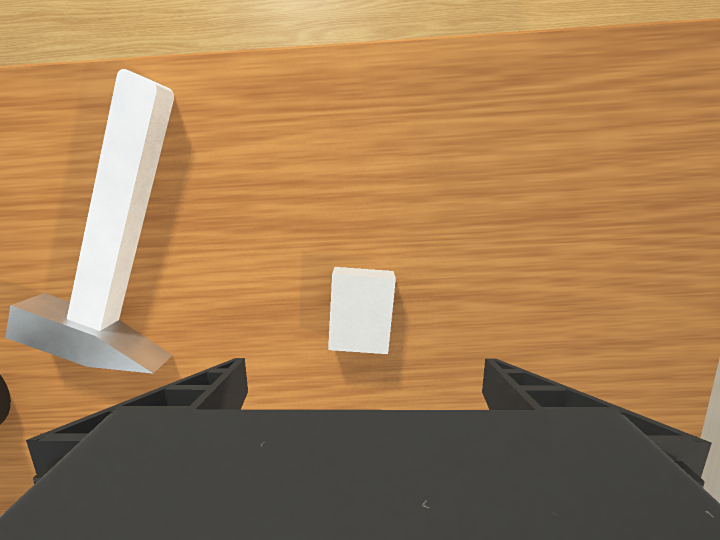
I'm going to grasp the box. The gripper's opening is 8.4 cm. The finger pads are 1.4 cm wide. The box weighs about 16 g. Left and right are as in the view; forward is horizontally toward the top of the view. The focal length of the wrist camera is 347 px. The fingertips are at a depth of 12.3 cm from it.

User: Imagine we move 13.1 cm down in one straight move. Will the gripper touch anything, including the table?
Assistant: No.

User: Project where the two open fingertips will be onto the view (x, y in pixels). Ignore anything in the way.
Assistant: (306, 274) and (422, 274)

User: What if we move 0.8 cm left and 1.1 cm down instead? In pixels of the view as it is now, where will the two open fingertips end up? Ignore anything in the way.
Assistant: (235, 358) and (452, 358)

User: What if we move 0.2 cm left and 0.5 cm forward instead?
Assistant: (238, 362) and (477, 362)

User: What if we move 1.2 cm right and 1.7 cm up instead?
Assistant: (265, 405) and (539, 406)

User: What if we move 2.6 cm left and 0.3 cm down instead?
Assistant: (177, 370) and (408, 371)

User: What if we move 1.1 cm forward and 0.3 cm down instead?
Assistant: (247, 342) and (483, 342)

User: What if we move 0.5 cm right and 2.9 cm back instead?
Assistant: (267, 444) and (490, 445)

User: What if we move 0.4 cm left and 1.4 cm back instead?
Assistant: (238, 408) and (468, 409)

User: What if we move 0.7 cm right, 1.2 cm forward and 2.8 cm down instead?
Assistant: (282, 313) and (481, 313)
